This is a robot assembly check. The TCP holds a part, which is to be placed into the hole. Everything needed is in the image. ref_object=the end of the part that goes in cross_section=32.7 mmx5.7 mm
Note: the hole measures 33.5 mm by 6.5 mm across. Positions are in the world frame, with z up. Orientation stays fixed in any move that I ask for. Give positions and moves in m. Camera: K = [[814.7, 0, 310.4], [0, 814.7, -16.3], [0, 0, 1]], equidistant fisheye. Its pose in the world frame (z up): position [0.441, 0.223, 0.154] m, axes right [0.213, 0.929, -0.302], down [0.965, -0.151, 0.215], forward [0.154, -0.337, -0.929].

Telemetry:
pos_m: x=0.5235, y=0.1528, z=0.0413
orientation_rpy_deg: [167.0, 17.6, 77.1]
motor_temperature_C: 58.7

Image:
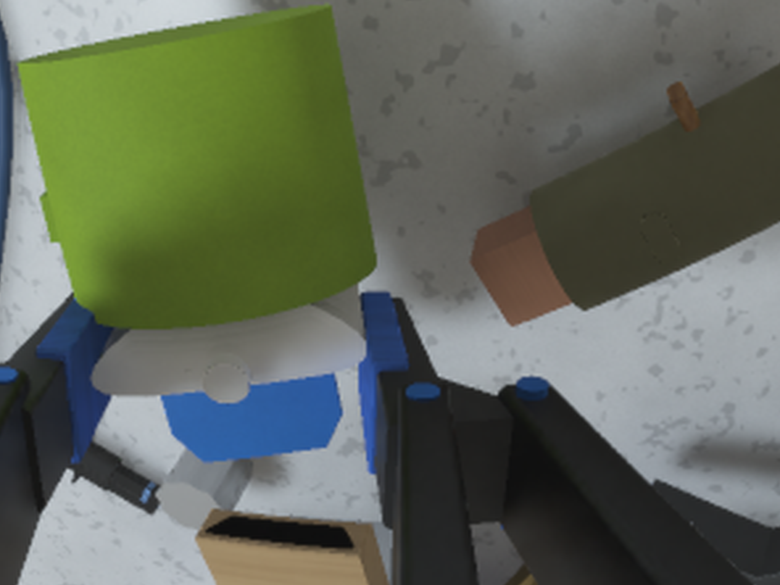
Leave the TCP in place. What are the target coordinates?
x=0.5235, y=0.1528, z=0.0413
